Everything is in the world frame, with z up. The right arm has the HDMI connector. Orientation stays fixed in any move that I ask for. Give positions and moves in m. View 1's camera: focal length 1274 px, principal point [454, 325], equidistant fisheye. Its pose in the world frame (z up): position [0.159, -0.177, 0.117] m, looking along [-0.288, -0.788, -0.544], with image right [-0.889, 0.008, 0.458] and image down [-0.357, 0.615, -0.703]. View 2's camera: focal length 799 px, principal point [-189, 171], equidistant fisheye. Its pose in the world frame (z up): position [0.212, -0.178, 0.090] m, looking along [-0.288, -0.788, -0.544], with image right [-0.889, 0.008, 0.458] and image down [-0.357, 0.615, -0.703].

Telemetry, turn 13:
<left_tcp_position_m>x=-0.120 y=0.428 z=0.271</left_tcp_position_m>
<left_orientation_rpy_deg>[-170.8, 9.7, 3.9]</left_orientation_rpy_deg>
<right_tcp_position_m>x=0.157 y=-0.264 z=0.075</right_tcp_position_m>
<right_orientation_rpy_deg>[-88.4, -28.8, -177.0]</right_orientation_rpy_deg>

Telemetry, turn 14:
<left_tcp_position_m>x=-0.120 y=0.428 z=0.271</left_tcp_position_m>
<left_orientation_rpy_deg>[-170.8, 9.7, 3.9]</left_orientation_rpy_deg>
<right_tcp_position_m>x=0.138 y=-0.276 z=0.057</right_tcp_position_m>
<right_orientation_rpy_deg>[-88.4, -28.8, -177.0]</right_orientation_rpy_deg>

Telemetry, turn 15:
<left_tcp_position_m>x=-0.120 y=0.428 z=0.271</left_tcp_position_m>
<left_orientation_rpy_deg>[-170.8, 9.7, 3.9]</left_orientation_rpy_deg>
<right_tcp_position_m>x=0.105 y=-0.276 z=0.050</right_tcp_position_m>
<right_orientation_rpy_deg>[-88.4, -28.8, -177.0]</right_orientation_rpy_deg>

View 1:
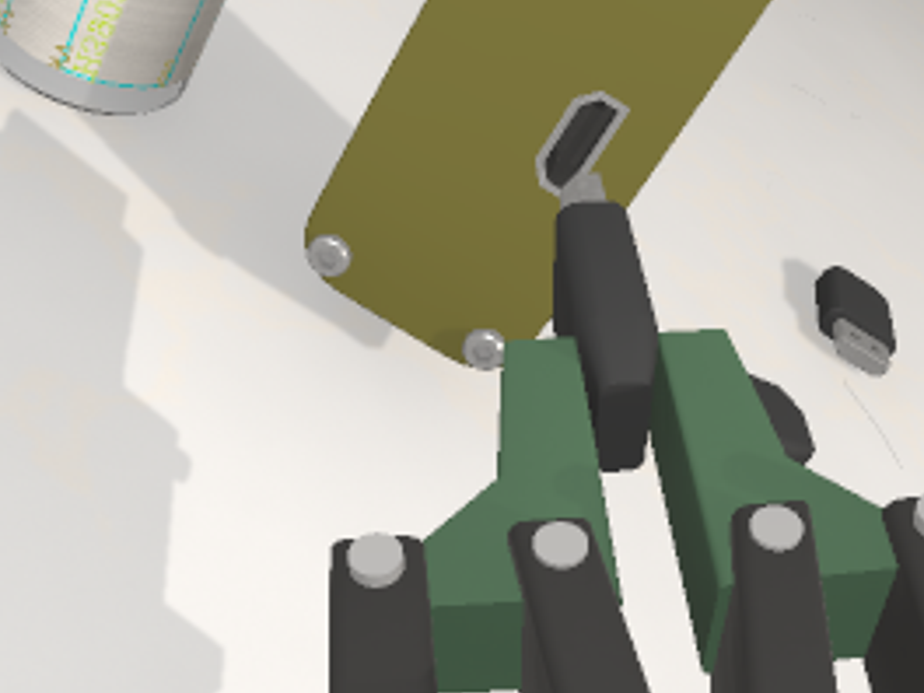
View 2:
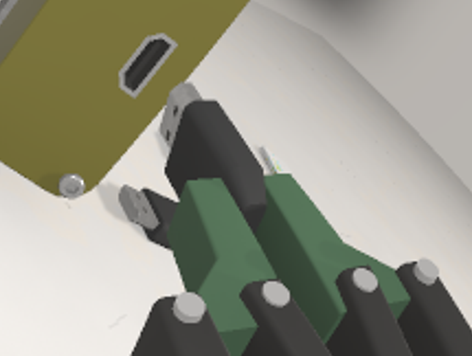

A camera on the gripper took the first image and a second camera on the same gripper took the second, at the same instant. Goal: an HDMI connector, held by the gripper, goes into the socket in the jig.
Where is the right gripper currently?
x=0.105 y=-0.276 z=0.050
